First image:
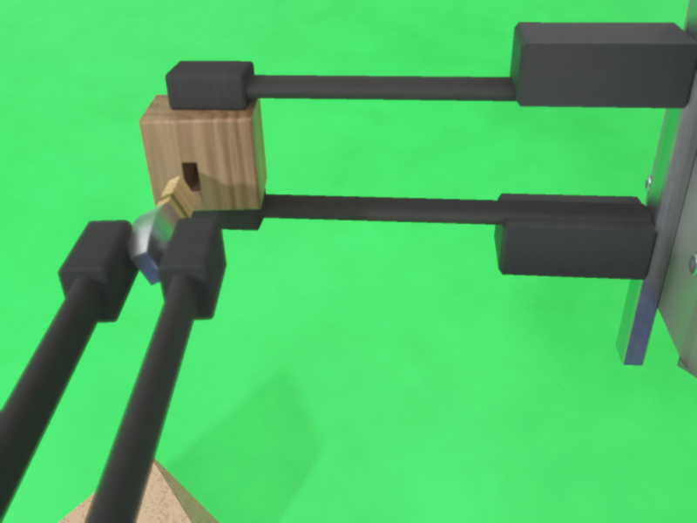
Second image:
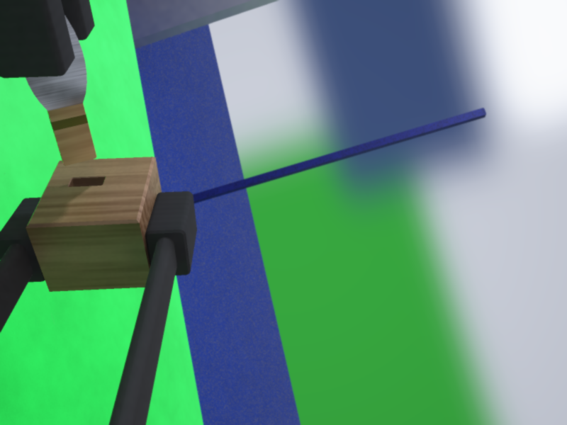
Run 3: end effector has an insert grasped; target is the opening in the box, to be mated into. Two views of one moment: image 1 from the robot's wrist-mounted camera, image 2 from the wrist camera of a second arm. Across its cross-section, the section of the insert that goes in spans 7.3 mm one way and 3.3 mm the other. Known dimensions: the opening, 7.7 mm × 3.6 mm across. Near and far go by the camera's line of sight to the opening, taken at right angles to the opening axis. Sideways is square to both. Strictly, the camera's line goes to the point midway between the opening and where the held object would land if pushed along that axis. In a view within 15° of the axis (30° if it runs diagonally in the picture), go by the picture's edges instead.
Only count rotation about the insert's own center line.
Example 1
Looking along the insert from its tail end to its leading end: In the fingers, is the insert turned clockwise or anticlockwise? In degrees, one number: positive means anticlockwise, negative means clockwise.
24

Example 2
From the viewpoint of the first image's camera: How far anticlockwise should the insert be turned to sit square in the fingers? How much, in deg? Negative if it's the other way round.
-24

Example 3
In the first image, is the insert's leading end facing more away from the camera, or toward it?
Away

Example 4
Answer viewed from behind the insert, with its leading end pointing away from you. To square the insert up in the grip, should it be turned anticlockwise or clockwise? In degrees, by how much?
Clockwise, 24°

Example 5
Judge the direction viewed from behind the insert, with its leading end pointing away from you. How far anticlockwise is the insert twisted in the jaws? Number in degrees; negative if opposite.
24
